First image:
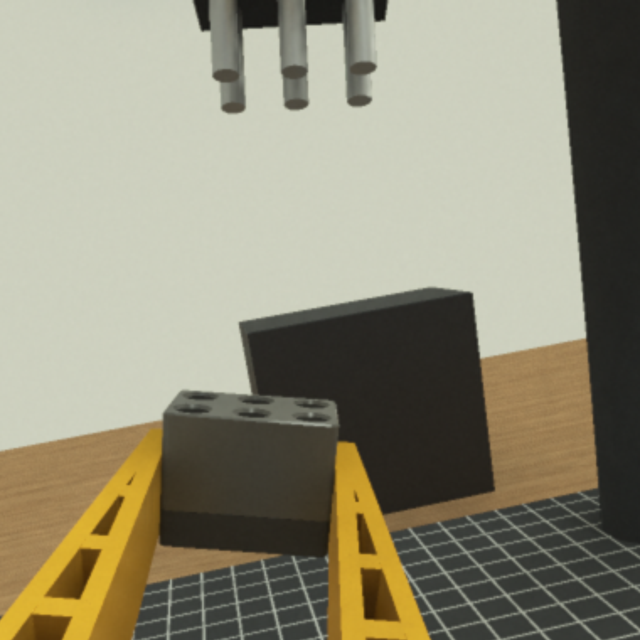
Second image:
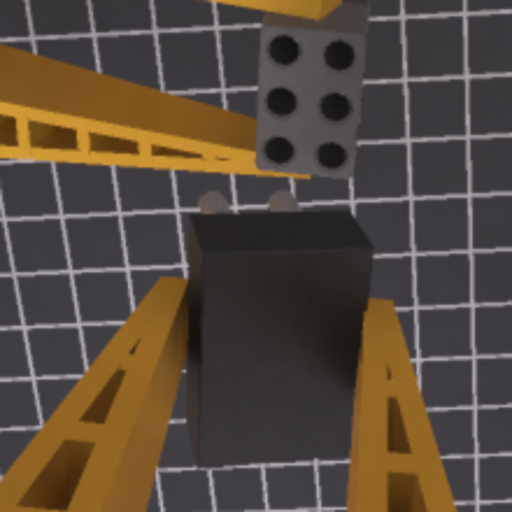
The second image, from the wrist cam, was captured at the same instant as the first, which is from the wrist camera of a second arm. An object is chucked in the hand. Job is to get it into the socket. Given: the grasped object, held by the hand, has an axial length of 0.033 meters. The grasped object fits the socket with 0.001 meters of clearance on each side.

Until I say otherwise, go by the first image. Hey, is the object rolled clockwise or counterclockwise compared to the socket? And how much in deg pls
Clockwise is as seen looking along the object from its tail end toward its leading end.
1 degree clockwise

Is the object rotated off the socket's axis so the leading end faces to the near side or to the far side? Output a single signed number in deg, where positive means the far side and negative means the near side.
-18

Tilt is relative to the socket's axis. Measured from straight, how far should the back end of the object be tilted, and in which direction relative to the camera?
18°, toward the camera

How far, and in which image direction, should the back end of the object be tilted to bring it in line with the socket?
6° to the right

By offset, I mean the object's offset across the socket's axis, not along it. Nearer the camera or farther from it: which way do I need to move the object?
Farther from it.

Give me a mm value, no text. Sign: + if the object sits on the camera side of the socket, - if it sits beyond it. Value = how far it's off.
5.8

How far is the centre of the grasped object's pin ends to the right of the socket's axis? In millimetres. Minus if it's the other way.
4.1

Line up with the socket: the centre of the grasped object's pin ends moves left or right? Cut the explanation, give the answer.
Left
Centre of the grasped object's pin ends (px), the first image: (295, 89)
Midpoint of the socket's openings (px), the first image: (254, 406)
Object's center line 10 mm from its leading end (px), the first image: (292, 36)
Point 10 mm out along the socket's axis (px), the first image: (257, 358)
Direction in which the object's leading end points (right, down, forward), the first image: [0.05, 1.00, -0.06]
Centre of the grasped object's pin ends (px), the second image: (244, 266)
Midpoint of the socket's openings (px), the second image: (308, 105)
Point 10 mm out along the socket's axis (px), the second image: (304, 124)
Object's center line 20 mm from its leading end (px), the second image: (266, 320)
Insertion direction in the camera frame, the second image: [0.04, -0.56, 0.83]
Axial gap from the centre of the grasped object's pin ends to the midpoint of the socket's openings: 61.1 mm
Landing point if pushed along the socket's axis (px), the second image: (282, 121)
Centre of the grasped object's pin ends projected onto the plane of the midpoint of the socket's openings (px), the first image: (274, 413)
